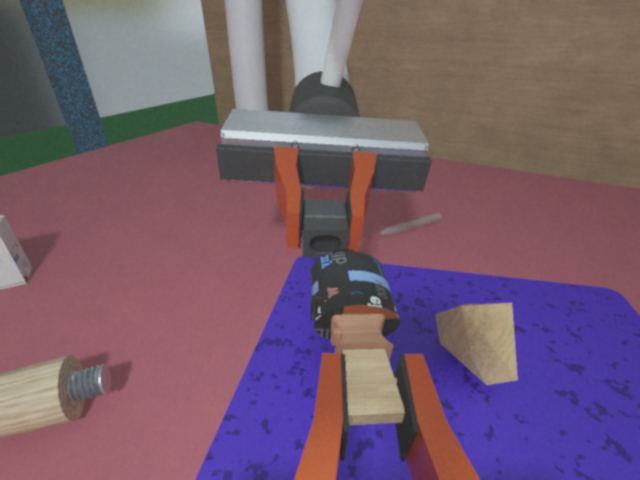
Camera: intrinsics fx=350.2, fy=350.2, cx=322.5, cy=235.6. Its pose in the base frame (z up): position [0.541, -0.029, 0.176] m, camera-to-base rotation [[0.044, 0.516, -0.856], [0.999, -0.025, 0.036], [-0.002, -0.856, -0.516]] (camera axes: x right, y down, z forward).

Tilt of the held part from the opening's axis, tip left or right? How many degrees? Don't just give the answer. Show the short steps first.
Tip at [344, 257]
50 mm back along its center line: [364, 361]
If it were straight, that would be at [359, 369]
The difference has a component of 5.9 px right
At about 3.33 px/mm, that's 5.9 / 3.33 = 1.8 mm
Its rear end leans asin(1.8 / 50) = 2° that way, so its tip points left
Answer: 2° left

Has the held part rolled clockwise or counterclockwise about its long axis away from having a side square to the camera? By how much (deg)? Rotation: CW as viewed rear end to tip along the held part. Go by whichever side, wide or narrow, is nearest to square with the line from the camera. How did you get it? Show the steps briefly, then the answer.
Across its tip, its midline runs from [330, 257] to [358, 257]
Square to the camera, that would run from [330, 260] to [358, 254]
So it's rolled about 14° clockwise
Answer: 14° clockwise

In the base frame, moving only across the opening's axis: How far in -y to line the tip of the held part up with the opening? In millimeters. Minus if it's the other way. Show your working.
Move right ≈ -7.4 mm, along [0.01, 0.99, 0.10]
Move away from the camera ≈ -0.1 mm, along [-0.14, 0.10, -0.98]
y: -7.4 × 0.99 + -0.1 × 0.1 = -7.3 mm
Answer: +7.3

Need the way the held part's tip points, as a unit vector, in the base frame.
[-1.00, -0.03, 0.07]

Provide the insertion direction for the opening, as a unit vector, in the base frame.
[-0.99, 0.00, 0.14]

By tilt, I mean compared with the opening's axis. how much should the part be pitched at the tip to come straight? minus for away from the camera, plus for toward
+4°
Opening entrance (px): [325, 244]
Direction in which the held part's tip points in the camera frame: [-0.07, -0.57, 0.82]

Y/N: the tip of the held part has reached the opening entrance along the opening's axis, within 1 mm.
No
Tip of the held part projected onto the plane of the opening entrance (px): [342, 243]
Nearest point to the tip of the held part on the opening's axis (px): [326, 259]
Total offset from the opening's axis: 7.4 mm
